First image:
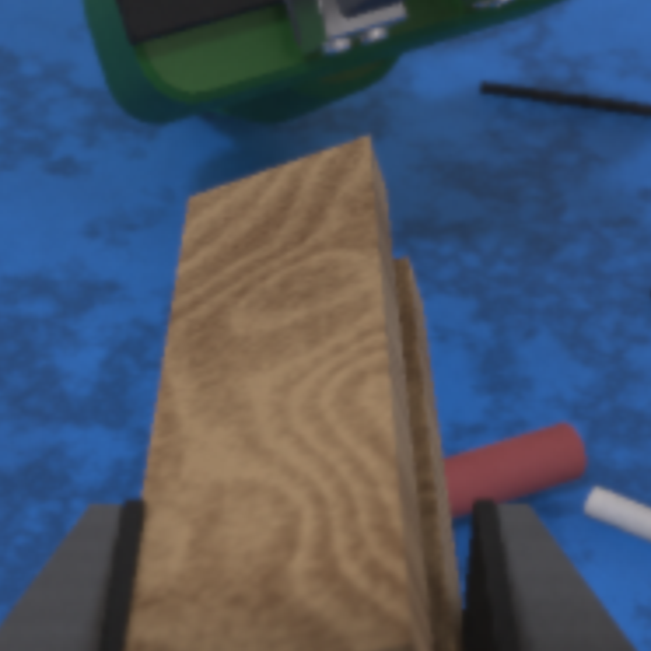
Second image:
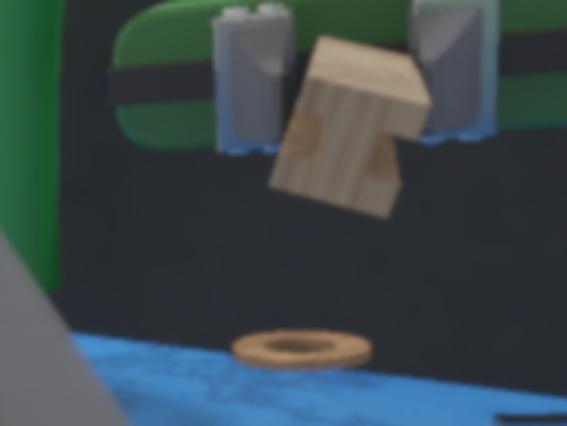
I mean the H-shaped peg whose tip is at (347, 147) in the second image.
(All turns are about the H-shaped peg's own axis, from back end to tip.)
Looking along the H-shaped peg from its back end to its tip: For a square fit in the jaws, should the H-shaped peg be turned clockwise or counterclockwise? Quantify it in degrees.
Clockwise, 19.3°
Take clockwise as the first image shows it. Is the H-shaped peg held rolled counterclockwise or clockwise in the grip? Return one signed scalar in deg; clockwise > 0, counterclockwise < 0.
-19.3
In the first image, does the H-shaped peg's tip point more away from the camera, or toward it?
Away
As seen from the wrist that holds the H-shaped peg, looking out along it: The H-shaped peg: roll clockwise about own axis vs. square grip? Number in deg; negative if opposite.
-19.3
